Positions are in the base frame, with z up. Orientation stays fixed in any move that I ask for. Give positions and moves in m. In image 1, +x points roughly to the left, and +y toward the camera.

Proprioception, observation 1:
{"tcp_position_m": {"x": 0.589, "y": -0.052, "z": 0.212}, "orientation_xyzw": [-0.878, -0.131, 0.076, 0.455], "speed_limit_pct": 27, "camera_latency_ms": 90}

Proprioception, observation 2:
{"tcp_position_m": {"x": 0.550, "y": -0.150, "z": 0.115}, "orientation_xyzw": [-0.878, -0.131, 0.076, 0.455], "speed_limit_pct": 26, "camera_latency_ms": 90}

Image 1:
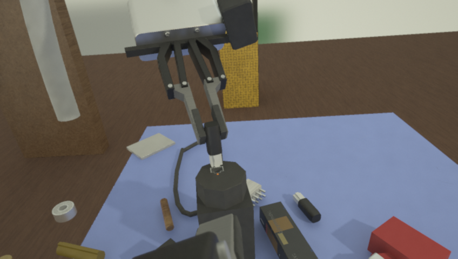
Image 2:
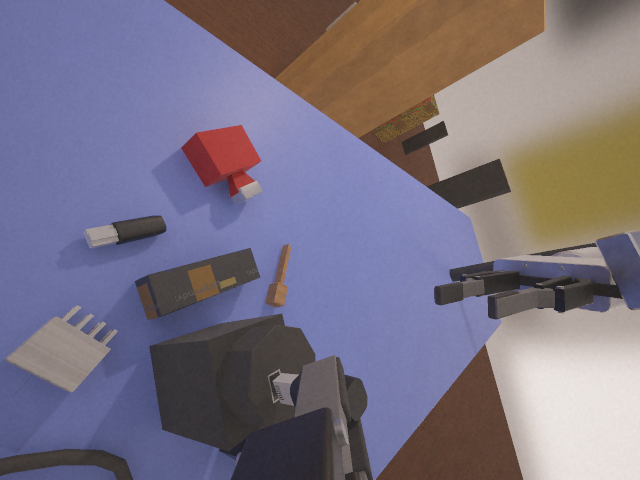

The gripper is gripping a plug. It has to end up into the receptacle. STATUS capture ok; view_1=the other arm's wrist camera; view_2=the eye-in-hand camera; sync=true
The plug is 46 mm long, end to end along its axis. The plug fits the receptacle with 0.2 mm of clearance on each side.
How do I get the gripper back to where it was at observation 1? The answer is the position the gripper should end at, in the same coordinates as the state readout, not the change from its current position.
{"x": 0.589, "y": -0.052, "z": 0.212}
